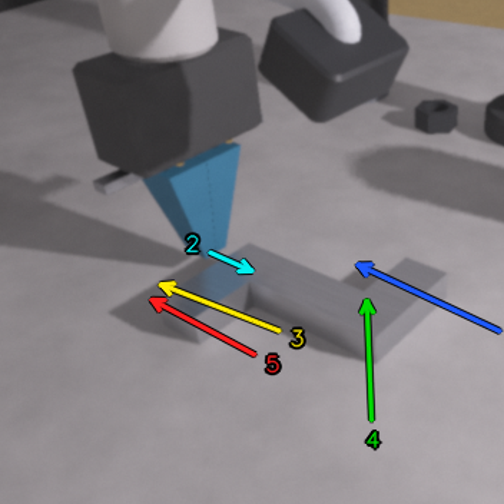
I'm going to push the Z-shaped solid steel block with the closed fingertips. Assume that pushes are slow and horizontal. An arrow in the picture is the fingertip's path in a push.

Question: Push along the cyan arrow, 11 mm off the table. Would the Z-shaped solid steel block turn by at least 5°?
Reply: No
